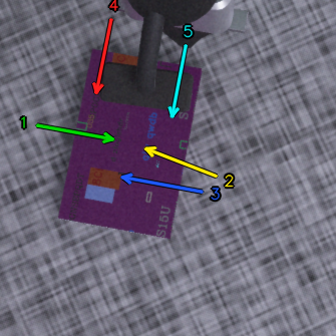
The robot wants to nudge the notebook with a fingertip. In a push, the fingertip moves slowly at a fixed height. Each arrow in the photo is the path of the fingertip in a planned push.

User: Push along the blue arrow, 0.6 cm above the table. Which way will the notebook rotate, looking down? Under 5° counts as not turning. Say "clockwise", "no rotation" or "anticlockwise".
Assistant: clockwise
